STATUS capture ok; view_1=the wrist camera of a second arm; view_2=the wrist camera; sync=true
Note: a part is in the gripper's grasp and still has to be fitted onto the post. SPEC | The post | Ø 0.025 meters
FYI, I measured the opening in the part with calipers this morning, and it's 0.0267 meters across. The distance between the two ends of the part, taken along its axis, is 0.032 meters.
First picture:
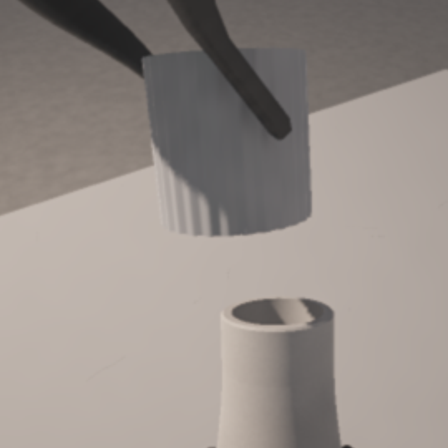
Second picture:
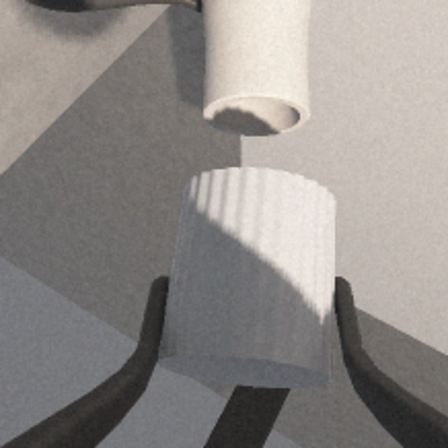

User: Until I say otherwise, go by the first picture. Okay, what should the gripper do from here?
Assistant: Swing the part's back end 3° right and 7° away from the camera, pivoting on its leading end. Move the part 8 mm right and 3 mm away from the camera. Then push it straight on.
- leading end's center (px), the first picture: (237, 216)
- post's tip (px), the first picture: (277, 310)
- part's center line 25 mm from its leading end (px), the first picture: (227, 91)
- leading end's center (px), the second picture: (259, 198)
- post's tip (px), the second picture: (256, 117)
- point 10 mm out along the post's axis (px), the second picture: (256, 159)
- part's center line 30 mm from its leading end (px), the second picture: (245, 363)
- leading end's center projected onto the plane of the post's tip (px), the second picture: (259, 102)
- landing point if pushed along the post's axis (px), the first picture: (239, 316)

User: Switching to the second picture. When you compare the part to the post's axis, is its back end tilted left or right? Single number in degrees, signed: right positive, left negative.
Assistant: -5

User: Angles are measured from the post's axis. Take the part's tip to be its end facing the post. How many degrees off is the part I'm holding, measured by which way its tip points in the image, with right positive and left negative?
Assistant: 5°

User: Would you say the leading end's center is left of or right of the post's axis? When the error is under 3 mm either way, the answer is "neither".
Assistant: neither
